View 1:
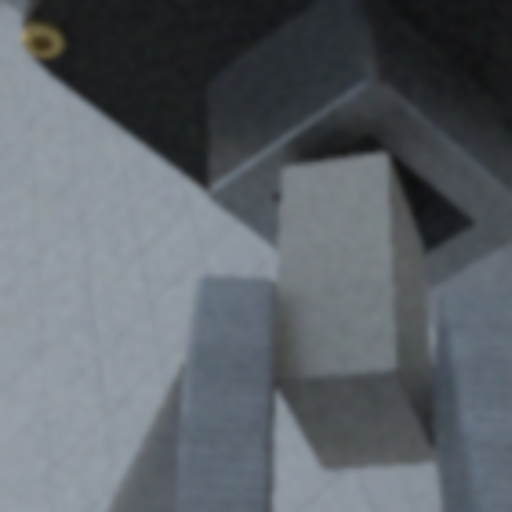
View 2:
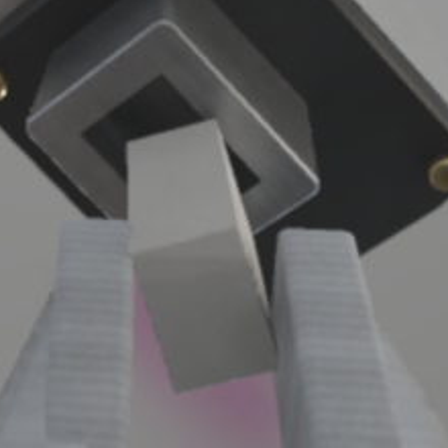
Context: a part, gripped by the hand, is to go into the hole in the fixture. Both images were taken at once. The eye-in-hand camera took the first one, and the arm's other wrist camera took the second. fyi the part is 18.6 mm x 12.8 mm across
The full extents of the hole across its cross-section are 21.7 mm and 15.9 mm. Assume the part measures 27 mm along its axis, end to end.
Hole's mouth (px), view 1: (375, 210)
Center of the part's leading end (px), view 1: (354, 206)
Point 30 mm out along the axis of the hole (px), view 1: (414, 438)
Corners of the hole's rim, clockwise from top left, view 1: (271, 197), (368, 132), (477, 223), (381, 281)
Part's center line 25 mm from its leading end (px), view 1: (357, 408)
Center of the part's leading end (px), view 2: (190, 189)
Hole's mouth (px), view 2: (169, 157)
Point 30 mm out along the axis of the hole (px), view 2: (155, 312)
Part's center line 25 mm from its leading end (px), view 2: (205, 303)
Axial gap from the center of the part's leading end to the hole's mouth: 2.4 mm
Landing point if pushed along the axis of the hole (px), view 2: (190, 179)
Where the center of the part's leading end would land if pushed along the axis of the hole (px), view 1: (352, 192)
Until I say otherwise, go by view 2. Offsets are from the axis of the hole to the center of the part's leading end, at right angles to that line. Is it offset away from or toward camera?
Away
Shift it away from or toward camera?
Toward
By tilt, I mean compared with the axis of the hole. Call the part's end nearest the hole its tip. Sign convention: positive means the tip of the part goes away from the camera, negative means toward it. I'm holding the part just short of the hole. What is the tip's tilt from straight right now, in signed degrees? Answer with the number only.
6
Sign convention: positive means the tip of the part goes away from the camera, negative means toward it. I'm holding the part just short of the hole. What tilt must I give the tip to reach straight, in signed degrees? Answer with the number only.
-6
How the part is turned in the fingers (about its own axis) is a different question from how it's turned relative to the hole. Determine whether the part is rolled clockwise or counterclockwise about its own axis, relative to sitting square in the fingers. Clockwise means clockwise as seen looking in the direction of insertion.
Counterclockwise
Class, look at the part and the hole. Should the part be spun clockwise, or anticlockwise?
anticlockwise
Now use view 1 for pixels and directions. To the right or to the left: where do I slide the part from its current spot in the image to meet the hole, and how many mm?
To the right, 2.5 mm
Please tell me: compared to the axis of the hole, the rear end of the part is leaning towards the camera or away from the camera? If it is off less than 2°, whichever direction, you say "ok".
Away
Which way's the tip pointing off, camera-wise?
Toward the camera.
